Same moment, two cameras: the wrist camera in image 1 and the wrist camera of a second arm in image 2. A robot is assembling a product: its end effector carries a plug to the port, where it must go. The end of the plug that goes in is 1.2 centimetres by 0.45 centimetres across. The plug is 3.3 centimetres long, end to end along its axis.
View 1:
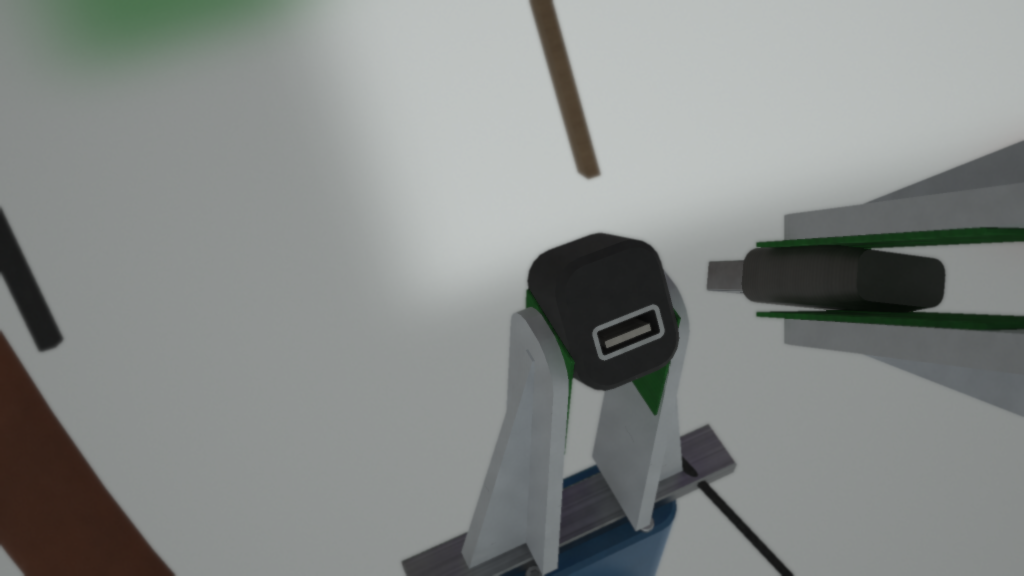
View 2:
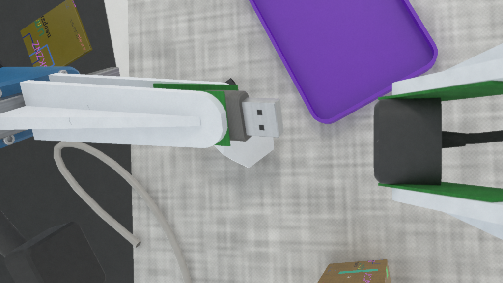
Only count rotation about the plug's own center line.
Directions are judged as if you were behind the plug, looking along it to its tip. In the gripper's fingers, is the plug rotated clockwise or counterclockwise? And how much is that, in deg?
Clockwise, 5.7°

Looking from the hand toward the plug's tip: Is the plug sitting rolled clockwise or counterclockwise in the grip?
Clockwise

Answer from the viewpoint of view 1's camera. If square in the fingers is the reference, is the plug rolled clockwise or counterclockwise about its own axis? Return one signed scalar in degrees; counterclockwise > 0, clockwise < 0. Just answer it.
-5.7

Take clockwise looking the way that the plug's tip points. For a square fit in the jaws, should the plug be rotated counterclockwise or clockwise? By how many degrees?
Counterclockwise, 5.7°
